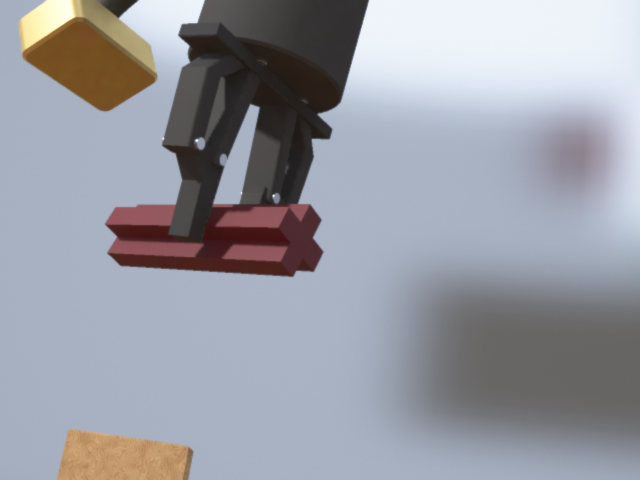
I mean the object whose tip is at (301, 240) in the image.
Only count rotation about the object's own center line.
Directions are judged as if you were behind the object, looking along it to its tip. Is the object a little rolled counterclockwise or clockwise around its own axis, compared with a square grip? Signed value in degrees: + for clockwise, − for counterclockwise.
-18
